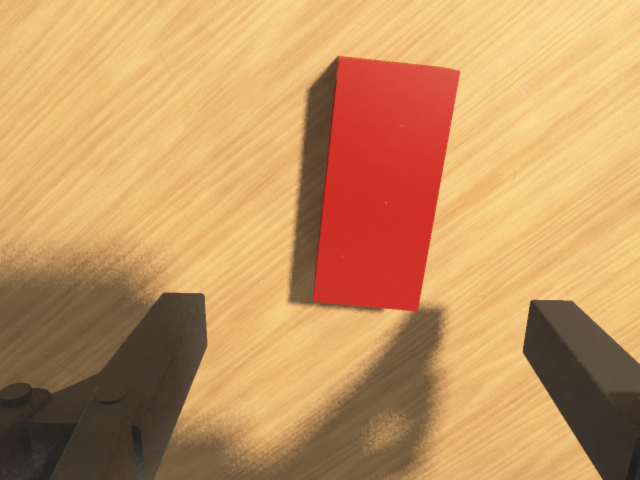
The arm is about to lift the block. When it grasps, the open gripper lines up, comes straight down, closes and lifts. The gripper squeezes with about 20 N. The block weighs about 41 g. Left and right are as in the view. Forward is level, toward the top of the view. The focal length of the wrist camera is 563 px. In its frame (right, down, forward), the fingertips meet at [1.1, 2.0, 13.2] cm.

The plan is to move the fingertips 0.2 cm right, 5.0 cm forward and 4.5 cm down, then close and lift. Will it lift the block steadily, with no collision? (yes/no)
yes

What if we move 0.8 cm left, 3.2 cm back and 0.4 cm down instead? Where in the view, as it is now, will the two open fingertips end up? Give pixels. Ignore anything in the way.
[187, 425] and [475, 431]

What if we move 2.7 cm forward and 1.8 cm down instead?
[213, 191] and [515, 196]

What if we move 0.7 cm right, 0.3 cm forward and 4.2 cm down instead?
[257, 247] and [506, 252]

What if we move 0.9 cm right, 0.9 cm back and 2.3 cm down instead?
[256, 311] and [524, 316]

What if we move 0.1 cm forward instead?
[205, 316] and [526, 322]

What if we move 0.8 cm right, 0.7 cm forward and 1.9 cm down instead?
[250, 262] and [537, 267]
